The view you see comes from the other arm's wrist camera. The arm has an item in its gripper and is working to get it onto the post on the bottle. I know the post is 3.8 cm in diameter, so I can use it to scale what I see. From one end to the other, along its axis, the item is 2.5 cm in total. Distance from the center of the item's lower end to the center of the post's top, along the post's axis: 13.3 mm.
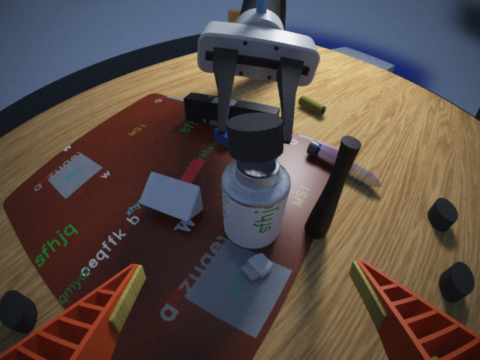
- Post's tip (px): [257, 163]
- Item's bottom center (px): [256, 150]
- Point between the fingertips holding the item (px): [254, 137]
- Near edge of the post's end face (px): [256, 178]
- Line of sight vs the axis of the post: 49°
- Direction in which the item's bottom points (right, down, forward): [0.08, 0.84, 0.54]
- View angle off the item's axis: 64°
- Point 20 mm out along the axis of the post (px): [259, 144]
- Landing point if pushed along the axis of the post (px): [255, 162]
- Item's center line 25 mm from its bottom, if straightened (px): [258, 124]
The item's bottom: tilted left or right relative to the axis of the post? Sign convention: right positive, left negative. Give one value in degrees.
7
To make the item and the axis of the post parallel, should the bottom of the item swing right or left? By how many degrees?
Left, 7°
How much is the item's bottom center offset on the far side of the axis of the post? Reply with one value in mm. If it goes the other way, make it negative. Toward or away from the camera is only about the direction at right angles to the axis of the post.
1.4
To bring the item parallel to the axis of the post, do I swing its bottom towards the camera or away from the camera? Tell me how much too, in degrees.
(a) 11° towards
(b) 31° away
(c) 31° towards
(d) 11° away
d
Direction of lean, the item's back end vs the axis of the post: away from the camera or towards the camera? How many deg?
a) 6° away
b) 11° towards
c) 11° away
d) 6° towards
c
